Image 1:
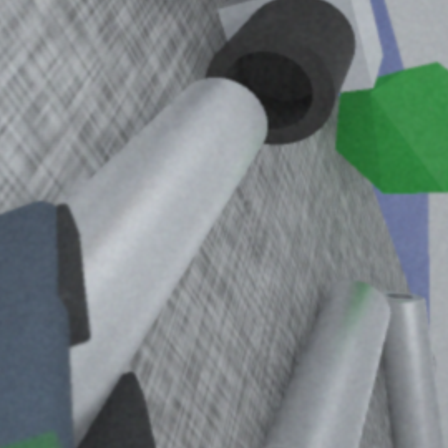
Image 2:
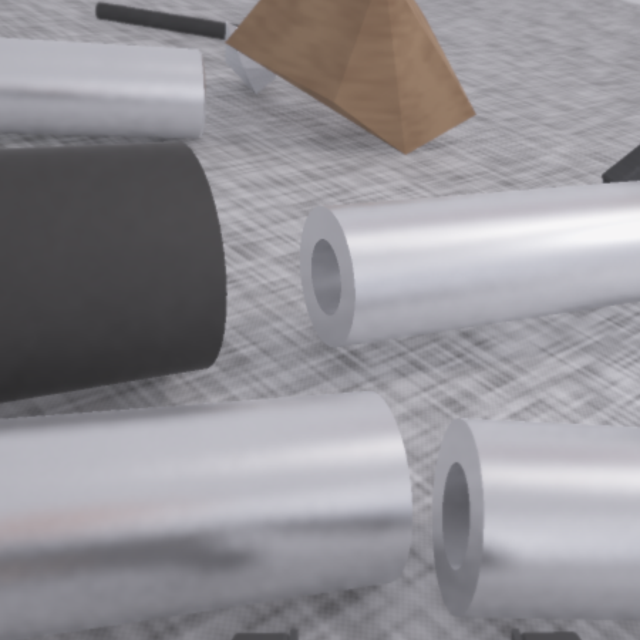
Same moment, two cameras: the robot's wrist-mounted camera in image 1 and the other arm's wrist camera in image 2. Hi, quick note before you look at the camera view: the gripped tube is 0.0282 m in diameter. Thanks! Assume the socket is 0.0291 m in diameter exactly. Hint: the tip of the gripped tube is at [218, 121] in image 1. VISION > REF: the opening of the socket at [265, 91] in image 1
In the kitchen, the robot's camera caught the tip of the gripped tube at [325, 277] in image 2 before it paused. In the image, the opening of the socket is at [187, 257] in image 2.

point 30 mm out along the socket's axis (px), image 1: [237, 133]
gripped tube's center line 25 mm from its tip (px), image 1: [188, 158]
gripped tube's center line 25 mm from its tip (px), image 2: [435, 264]
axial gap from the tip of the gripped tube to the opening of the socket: 27 mm
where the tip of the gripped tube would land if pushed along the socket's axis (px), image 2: [192, 294]
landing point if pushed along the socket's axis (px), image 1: [245, 84]
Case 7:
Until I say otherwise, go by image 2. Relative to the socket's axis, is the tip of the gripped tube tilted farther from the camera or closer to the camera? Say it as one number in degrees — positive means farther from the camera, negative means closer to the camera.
3.5
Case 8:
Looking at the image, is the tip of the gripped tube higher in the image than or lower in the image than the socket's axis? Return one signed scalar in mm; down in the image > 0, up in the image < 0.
7
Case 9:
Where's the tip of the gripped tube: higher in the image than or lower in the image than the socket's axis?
lower
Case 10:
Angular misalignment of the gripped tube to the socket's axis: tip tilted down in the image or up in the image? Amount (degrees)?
0.4° up
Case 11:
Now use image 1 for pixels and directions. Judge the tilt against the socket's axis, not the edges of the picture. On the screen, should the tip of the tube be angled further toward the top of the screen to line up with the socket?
Yes
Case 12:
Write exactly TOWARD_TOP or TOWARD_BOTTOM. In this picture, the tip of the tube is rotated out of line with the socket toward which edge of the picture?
TOWARD_BOTTOM
